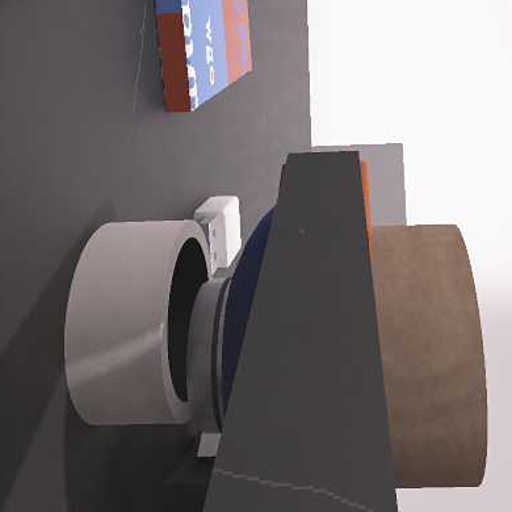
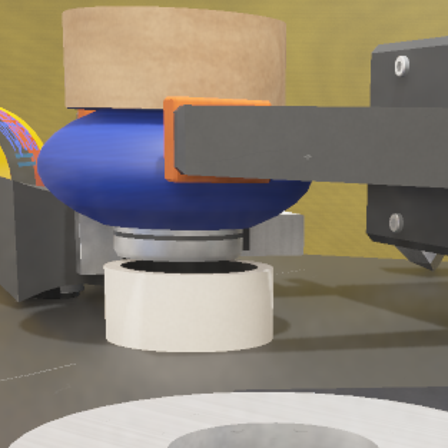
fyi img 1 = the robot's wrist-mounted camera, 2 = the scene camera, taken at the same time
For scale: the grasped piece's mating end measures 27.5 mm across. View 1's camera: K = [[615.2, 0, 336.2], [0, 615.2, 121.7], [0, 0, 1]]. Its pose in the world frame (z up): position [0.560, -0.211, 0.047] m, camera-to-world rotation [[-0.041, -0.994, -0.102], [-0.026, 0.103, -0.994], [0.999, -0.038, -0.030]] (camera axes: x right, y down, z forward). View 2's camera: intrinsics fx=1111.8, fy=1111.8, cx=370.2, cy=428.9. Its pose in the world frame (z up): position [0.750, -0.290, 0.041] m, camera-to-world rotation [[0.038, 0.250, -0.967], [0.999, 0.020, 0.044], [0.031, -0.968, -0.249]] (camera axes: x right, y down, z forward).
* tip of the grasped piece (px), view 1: x=205, y=353
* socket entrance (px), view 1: x=191, y=316
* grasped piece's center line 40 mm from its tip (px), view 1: x=416, y=347
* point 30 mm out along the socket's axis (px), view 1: x=354, y=311
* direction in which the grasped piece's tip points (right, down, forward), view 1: [-1.00, 0.04, 0.03]
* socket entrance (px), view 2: x=189, y=265
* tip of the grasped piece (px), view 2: x=178, y=255
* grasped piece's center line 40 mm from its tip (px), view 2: x=176, y=62
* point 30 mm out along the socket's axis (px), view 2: x=188, y=117
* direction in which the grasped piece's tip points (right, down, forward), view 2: [-0.03, 0.97, 0.25]
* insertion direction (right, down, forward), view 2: [-0.03, 0.97, 0.25]
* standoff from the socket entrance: 1.3 mm
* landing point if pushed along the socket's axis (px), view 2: x=179, y=261
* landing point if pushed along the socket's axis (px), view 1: x=198, y=353

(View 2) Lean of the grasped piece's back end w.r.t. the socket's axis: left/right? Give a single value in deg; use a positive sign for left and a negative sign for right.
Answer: 0

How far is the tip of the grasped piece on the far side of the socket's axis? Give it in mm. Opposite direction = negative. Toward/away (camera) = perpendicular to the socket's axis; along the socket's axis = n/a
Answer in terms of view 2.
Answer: 9.0
